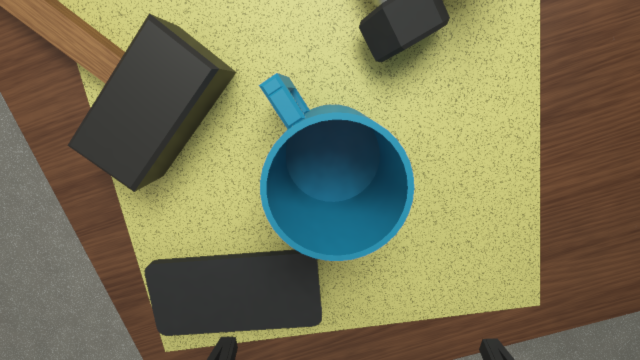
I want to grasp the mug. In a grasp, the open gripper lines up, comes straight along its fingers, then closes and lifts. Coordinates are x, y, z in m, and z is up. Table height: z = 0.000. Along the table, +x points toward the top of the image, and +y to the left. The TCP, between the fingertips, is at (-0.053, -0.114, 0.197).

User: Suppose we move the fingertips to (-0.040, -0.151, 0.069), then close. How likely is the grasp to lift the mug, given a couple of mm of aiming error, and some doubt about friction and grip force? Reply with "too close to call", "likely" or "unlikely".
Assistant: likely

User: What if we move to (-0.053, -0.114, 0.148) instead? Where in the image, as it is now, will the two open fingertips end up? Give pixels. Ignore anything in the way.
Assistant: (264, 262) and (430, 263)

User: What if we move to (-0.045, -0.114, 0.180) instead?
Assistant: (248, 286) and (460, 287)

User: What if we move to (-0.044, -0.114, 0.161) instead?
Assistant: (258, 258) and (442, 259)

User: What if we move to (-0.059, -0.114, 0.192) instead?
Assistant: (240, 347) and (469, 349)

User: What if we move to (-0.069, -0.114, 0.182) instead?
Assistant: (250, 352) and (456, 353)
